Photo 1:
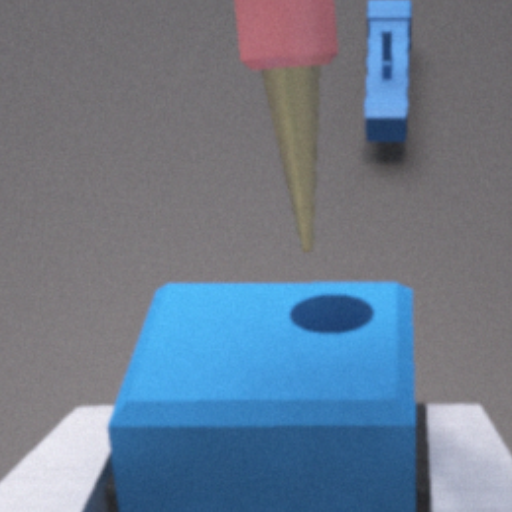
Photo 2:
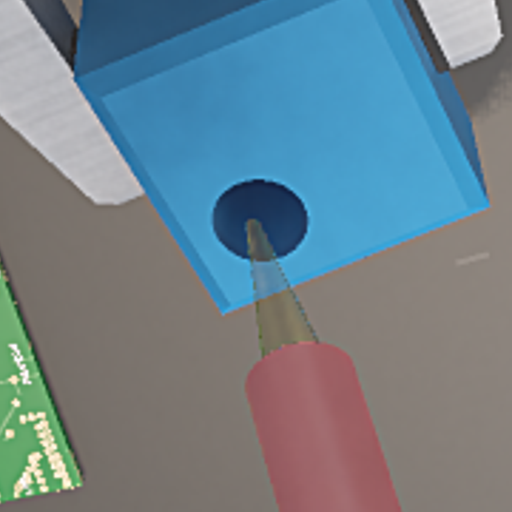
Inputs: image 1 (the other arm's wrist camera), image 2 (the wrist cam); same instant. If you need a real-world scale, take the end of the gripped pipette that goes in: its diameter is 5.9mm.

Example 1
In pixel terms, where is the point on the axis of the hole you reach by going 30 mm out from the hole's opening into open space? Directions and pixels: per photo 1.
(322, 51)
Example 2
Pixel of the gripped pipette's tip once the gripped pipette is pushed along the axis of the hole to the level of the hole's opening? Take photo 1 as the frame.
(311, 339)
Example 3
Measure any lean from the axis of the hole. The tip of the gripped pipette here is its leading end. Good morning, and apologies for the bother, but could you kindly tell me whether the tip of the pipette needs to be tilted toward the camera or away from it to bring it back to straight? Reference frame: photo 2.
Away
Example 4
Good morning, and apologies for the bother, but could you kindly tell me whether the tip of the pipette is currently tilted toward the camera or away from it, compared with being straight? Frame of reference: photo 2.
Toward
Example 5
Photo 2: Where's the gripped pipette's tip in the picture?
(252, 223)
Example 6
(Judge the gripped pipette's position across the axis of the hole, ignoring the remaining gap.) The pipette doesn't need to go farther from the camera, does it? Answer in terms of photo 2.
Yes, it does.
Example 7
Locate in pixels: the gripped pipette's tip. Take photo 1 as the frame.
(307, 250)
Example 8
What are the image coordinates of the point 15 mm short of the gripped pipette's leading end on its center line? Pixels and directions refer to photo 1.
(294, 105)
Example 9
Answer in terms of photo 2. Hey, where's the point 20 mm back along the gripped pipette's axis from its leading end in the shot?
(300, 381)
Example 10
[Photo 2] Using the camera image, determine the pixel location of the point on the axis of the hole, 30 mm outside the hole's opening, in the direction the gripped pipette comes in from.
(267, 398)
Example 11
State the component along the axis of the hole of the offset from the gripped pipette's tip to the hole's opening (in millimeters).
10.6 mm
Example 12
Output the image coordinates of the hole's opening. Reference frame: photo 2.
(260, 221)
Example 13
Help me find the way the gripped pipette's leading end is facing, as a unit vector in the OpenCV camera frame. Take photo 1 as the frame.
[0.07, 0.97, 0.23]
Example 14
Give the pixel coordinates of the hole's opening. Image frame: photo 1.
(331, 313)
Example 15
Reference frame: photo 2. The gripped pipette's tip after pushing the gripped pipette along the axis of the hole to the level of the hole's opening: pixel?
(250, 166)
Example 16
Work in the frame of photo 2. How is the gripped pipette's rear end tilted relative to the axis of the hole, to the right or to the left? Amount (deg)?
right, 11°
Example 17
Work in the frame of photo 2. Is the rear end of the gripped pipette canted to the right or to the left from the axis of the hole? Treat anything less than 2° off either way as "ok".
right
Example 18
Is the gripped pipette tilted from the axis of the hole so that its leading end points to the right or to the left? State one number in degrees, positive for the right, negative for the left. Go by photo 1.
3
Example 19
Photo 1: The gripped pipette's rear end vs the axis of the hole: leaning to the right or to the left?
left
